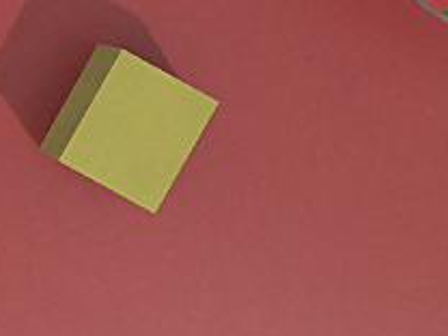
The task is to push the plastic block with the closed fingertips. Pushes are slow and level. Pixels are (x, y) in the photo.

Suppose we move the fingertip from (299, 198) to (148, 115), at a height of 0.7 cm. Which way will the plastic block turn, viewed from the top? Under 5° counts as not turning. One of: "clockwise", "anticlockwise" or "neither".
anticlockwise
